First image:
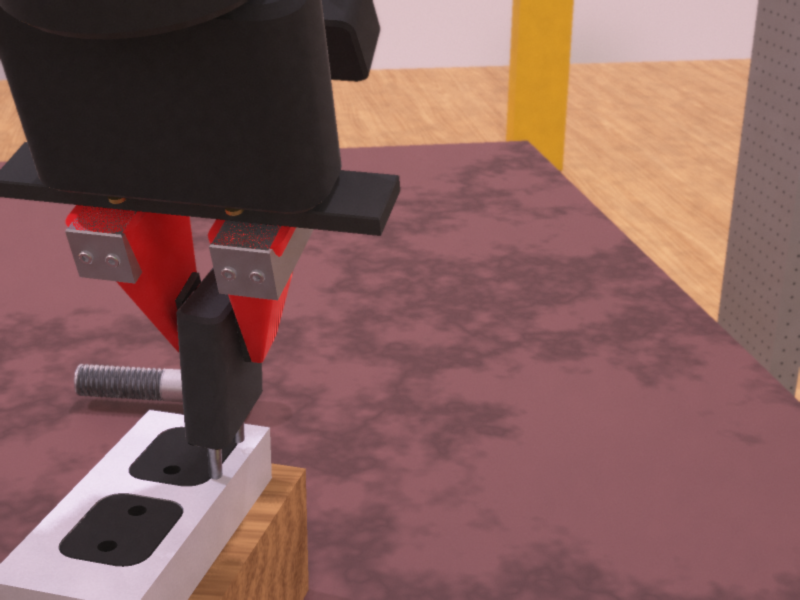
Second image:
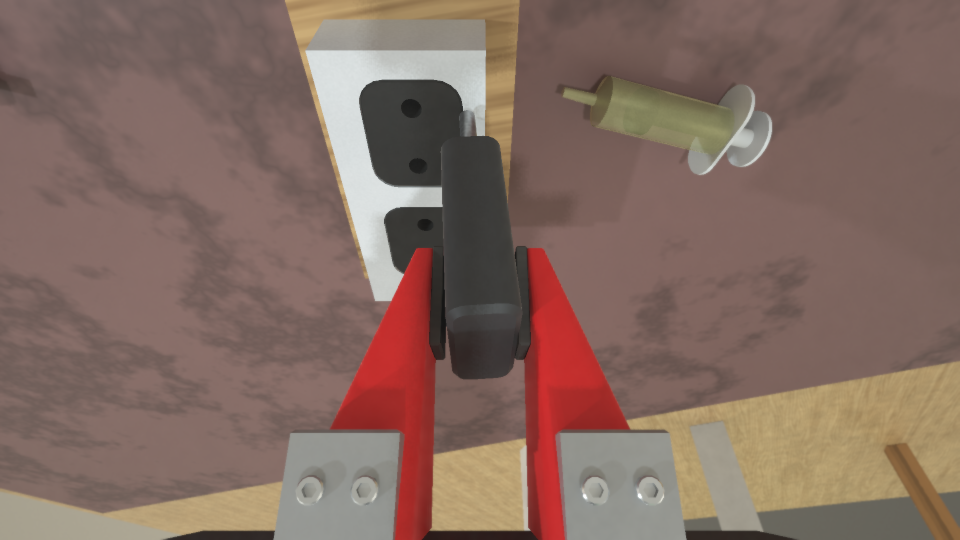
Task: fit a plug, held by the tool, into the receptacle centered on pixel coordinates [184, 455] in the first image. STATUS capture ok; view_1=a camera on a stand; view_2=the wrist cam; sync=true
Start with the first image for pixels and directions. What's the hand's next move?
Tilt the plug's back end 9 deg away from the viewer, pivoting on its tip. Shift the plug 0.0138 m to the left and 0.0069 m away from the viewer. Then push it straight in.
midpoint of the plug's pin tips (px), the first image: (227, 457)
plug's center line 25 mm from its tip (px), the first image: (224, 396)
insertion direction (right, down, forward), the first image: [-0.01, 0.92, 0.39]
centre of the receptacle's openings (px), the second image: (415, 138)
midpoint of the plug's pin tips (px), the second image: (467, 143)
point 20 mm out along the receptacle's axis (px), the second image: (407, 181)
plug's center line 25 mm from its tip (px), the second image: (472, 208)
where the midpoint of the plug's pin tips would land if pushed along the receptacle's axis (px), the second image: (467, 139)
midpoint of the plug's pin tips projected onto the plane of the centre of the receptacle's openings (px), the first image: (227, 462)
